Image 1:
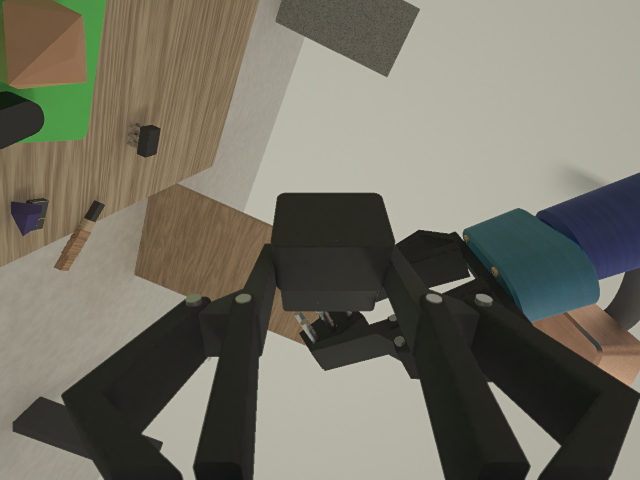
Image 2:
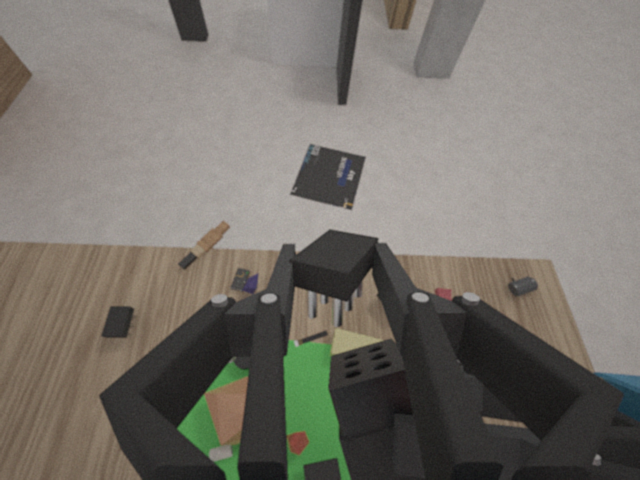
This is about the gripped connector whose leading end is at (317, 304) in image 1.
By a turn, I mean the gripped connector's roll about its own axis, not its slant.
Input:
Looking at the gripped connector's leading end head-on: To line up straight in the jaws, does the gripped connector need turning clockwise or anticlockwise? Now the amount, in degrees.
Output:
28° clockwise
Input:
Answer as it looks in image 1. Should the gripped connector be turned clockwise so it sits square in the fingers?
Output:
yes
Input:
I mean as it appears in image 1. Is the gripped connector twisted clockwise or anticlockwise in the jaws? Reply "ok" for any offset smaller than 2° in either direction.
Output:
anticlockwise
